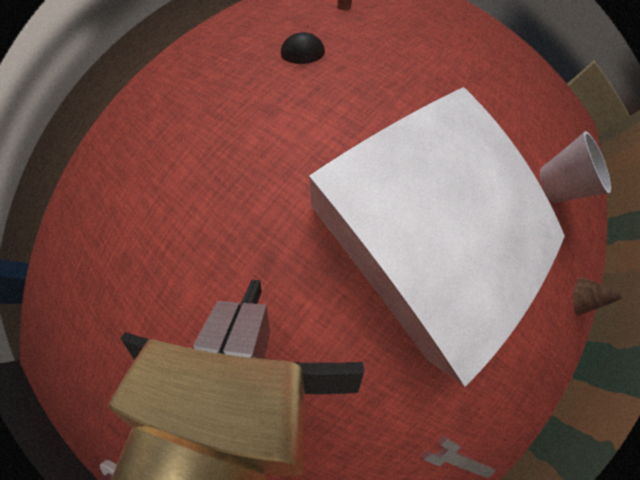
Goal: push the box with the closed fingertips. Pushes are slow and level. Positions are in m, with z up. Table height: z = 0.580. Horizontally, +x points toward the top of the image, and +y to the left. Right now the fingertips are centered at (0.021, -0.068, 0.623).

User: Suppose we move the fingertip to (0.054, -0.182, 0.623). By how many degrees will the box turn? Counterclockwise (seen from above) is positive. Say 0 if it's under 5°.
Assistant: 0

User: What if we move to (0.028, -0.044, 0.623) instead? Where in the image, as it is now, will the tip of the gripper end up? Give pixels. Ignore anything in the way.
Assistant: (224, 274)

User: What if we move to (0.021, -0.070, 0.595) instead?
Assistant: (267, 284)
